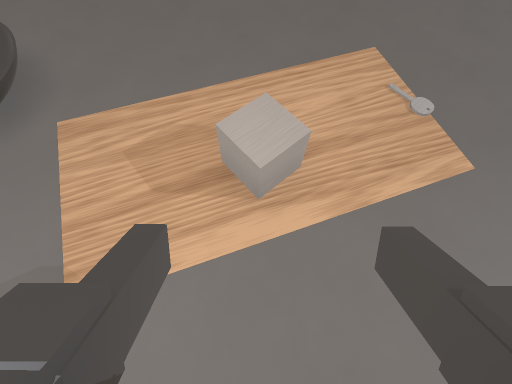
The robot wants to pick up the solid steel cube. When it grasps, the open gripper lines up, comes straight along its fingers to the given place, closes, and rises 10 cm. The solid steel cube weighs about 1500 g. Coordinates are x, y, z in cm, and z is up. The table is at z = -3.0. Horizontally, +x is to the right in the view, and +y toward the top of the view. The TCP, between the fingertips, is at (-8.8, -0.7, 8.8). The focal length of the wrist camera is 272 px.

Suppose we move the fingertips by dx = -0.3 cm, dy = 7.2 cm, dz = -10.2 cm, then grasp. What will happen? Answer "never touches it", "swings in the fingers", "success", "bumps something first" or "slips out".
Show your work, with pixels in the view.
Open fingertips: (208, 196) and (311, 197)
Their height above the table: 1.6 cm
Way in: clear.
The fingers overlap it by 0.3 cm from their tips.
They meet a corner or a slope.
That's too steep for friction to hold.
Answer: slips out

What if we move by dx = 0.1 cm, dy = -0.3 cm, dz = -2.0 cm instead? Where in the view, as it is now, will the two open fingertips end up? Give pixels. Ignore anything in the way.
(181, 259) and (364, 261)

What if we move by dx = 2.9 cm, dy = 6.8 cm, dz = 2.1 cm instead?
(236, 100) and (424, 103)

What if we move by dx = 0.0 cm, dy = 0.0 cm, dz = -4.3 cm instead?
(189, 263) and (346, 265)

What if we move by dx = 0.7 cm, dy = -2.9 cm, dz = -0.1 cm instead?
(176, 314) and (405, 315)
